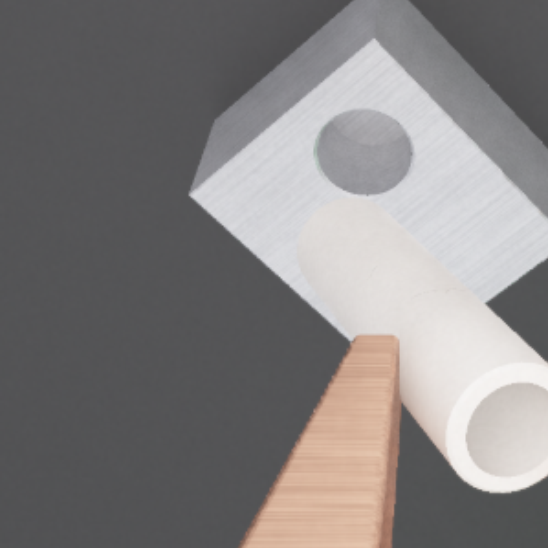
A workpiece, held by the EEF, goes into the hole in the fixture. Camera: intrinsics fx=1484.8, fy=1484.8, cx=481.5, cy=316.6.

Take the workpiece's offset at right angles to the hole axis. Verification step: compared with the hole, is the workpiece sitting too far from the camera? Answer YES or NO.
NO
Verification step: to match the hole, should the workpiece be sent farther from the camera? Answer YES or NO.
YES
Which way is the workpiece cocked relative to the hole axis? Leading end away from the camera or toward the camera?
away
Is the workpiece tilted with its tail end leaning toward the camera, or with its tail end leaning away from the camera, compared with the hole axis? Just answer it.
toward
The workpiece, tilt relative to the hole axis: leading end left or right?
left
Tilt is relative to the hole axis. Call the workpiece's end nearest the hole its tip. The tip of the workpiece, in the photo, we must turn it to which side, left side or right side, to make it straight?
right
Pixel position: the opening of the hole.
(364, 155)
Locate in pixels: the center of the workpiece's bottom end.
(348, 248)
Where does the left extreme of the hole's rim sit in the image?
(317, 147)
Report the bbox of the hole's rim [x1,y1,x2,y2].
[317, 111, 411, 196]
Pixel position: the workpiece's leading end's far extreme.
(345, 297)
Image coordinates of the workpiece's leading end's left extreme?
(297, 245)
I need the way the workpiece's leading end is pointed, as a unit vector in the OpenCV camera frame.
[-0.35, -0.34, 0.87]
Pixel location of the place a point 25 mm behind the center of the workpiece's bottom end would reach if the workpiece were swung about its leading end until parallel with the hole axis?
(334, 341)
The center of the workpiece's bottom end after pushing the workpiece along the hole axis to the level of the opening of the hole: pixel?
(363, 149)
